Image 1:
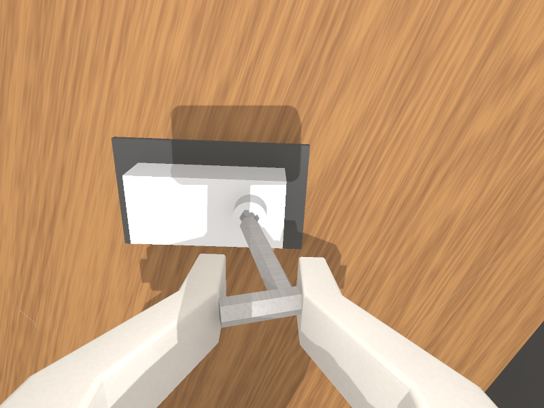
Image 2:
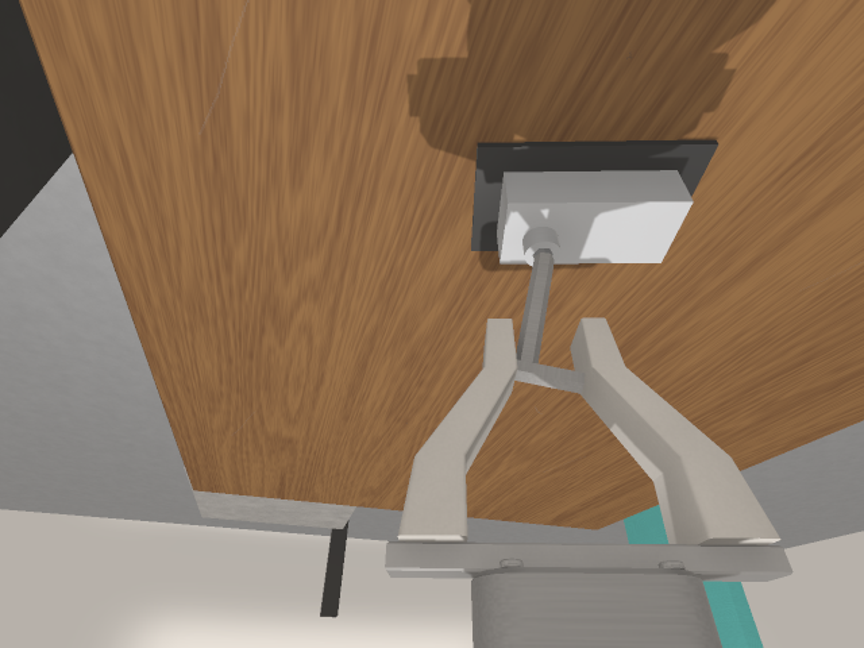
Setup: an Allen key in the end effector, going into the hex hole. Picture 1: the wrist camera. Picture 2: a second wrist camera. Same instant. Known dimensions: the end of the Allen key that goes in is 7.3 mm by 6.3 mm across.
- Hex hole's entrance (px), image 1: [249, 218]
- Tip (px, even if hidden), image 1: [248, 224]
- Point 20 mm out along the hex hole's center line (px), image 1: [246, 242]
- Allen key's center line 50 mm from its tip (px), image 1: [287, 303]
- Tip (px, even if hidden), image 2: [544, 258]
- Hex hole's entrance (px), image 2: [542, 255]
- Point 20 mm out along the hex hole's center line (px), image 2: [550, 295]
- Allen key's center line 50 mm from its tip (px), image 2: [524, 373]
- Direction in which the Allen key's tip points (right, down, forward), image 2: [0.26, -0.79, 0.56]
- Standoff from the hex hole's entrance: 2.9 mm
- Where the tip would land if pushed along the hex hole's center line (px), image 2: [543, 252]
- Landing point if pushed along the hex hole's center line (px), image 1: [249, 221]
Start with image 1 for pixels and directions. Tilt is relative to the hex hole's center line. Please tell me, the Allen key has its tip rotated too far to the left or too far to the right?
Too far to the left.
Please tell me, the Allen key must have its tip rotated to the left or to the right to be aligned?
To the right.
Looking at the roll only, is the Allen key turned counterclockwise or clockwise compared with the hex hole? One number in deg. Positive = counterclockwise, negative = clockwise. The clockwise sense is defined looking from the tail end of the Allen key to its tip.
2
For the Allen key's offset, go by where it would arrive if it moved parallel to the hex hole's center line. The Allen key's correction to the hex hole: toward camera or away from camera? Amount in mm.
Toward camera, 1.3 mm.
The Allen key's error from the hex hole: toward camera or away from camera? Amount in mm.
Away from camera, 1.3 mm.
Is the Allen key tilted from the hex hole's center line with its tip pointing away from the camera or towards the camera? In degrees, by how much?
Away, 3°
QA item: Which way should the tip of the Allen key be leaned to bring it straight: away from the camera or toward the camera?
The tip should be leaned 3° toward the camera.
